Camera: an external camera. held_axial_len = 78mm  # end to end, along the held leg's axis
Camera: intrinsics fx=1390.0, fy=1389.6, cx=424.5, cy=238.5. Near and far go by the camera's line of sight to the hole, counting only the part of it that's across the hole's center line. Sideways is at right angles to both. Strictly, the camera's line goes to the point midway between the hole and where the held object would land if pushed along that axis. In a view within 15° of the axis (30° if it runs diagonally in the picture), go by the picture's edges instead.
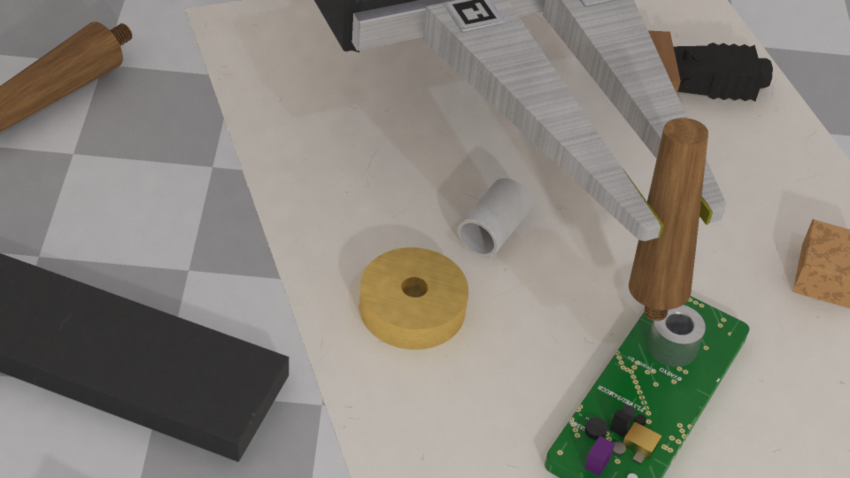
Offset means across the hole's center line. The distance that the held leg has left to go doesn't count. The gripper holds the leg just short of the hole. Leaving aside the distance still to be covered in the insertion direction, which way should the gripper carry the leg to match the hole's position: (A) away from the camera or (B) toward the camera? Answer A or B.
A
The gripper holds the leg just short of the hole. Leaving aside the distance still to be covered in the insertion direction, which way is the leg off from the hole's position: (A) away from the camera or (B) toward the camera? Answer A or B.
B
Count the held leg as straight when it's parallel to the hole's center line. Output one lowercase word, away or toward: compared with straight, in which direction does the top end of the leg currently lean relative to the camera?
away
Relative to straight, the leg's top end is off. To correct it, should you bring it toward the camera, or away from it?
toward
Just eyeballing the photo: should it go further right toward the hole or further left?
It should go further right.
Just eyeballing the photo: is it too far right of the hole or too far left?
It's too far left.
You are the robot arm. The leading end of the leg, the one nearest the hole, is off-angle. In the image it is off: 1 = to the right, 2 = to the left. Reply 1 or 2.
1
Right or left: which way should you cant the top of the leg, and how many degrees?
Right, 6 degrees
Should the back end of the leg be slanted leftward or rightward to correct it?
It should be slanted rightward.
